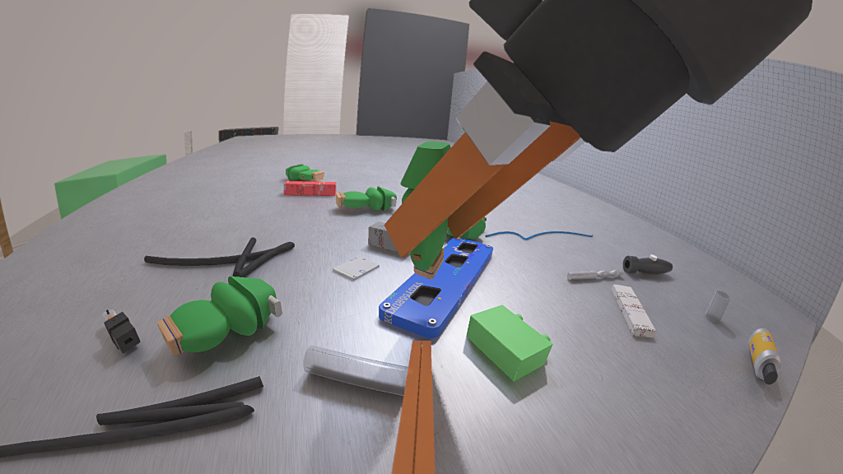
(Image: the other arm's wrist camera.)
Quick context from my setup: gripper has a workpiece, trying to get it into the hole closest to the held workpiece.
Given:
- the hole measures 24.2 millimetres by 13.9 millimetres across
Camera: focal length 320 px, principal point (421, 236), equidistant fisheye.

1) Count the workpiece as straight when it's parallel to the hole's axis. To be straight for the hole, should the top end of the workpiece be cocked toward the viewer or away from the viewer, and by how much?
Away from the viewer, 5°
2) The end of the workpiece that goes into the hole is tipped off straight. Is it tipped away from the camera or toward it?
away
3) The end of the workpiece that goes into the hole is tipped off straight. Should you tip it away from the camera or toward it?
toward
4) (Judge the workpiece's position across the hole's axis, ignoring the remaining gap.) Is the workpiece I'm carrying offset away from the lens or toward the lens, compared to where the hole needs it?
It's offset toward the lens.
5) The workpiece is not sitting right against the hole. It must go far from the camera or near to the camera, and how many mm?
Far from the camera, by 12 mm.
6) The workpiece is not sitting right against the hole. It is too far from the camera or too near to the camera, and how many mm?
Too near to the camera, by 12 mm.
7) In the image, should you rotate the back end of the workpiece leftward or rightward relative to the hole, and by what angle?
Rightward, 3°
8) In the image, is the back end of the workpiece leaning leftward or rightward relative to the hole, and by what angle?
Leftward, 3°
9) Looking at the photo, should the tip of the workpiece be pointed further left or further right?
It should be pointed further left.
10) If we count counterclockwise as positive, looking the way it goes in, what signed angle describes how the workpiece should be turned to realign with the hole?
-6°
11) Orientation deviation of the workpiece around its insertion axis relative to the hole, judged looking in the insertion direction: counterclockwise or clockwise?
counterclockwise
